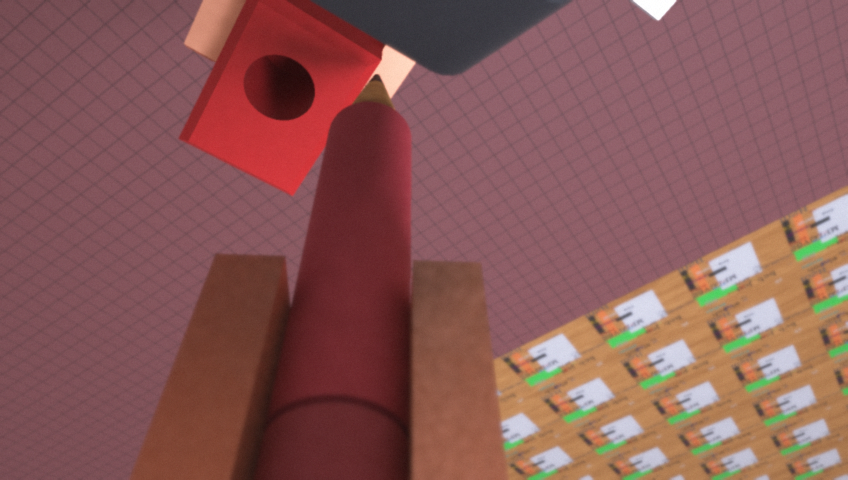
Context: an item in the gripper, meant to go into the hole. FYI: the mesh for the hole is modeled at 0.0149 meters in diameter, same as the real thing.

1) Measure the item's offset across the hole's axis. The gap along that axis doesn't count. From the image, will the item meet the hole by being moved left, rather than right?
Yes
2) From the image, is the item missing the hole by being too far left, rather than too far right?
No
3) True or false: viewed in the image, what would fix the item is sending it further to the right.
False
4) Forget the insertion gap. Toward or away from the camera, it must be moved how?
Away from the camera
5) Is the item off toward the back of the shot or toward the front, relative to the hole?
Toward the front
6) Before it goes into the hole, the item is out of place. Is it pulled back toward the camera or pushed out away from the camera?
Pulled back
